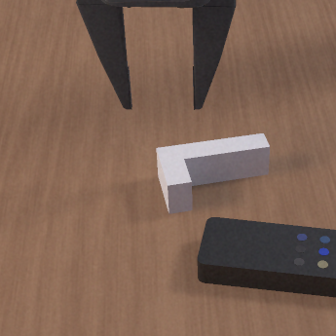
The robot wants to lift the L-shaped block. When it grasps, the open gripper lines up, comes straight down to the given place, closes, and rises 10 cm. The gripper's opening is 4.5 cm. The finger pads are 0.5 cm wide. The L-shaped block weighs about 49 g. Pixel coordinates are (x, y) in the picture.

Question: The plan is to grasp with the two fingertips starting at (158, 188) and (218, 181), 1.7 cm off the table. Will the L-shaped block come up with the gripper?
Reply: Yes
